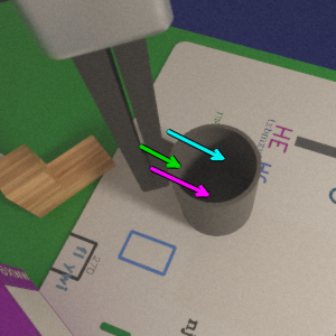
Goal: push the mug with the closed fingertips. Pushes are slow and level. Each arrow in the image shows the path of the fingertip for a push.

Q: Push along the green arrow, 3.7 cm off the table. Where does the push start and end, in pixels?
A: From (141, 146) to (178, 165)

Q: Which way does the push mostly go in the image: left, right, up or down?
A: right

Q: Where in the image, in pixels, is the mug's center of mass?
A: (210, 184)

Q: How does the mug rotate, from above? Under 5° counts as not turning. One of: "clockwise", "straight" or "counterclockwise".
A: straight
